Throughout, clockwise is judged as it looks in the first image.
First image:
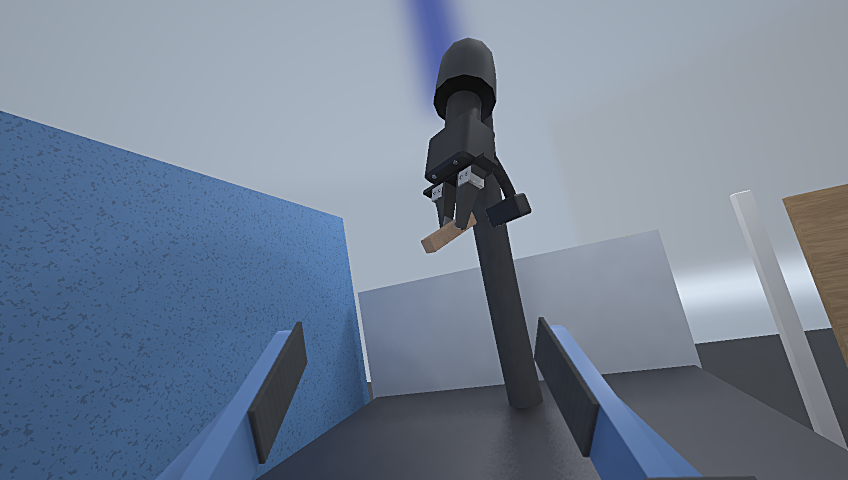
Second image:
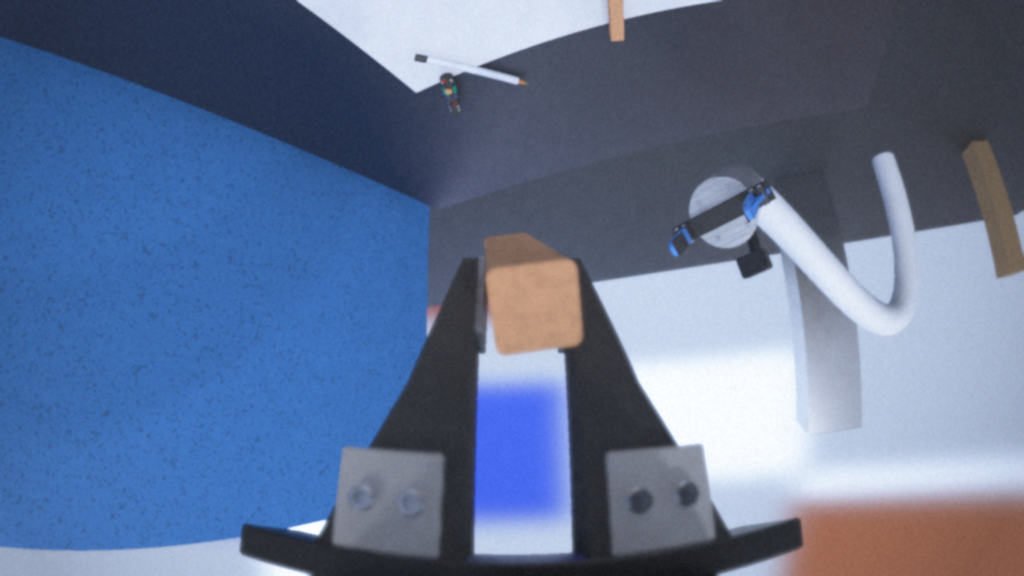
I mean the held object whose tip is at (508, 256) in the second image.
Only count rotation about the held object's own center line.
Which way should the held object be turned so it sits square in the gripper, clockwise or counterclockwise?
Counterclockwise
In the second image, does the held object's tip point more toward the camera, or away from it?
Away
